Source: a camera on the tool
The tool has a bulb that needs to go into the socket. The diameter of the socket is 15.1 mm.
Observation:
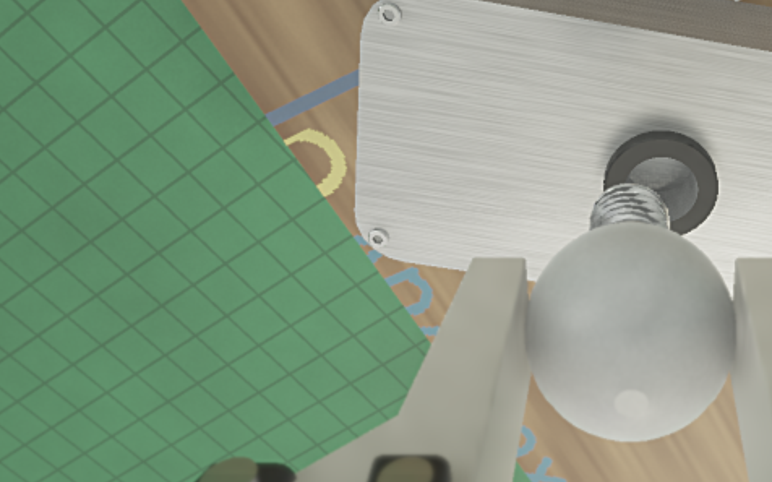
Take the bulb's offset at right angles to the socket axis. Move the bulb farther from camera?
Yes

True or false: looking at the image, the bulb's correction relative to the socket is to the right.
True

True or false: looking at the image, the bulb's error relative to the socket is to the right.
False
